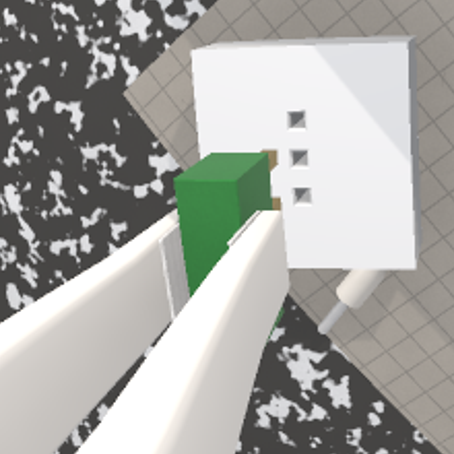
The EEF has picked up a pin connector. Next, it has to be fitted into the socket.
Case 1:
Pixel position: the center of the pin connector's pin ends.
(274,204)

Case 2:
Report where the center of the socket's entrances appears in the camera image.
(299,159)

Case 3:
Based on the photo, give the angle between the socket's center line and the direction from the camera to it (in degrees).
21 degrees

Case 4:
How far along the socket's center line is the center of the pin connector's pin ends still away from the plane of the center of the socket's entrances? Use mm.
44.3 mm

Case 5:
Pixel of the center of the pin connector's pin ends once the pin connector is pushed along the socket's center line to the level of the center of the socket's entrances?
(314,158)

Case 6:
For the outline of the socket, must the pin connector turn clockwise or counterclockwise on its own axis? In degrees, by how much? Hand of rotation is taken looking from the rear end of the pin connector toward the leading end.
0 degrees

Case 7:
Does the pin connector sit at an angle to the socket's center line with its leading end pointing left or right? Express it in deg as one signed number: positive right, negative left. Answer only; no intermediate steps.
0
